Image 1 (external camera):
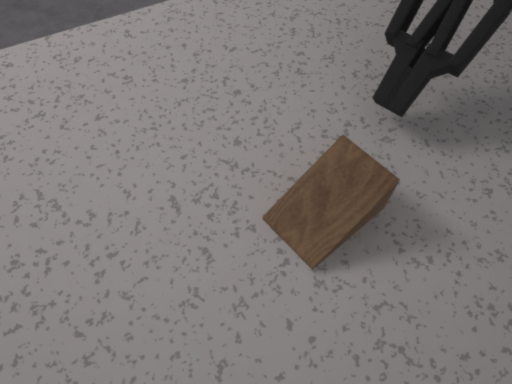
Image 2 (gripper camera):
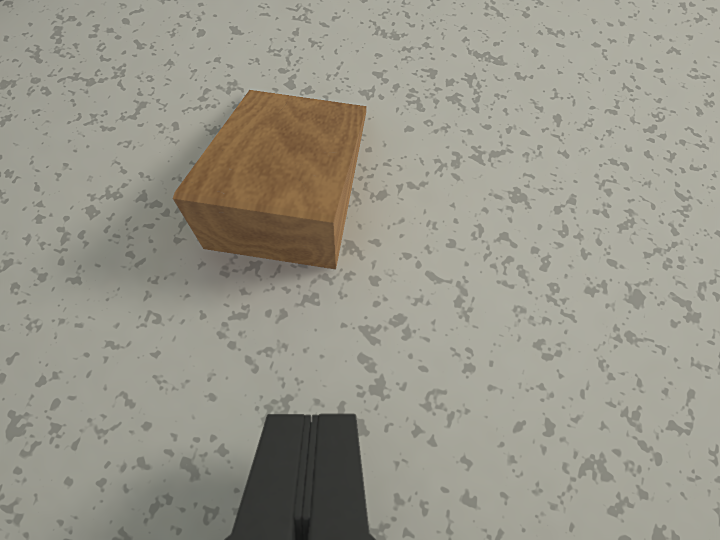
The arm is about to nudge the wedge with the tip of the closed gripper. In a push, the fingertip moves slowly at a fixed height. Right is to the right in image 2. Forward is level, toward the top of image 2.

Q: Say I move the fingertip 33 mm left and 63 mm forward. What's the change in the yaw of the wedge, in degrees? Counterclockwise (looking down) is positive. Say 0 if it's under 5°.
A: -20
